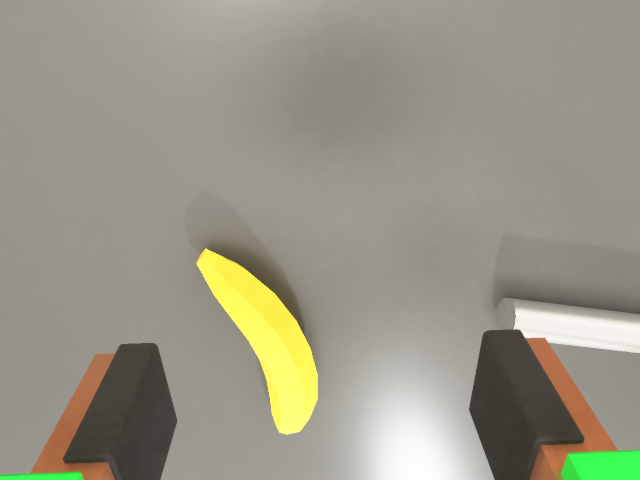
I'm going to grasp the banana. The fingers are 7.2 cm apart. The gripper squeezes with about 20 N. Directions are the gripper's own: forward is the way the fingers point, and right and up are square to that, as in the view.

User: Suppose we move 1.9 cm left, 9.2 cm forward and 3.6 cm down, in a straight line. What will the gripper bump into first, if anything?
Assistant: Nothing

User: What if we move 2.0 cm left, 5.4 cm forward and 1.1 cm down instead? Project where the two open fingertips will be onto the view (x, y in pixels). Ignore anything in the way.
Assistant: [156, 290] and [364, 283]
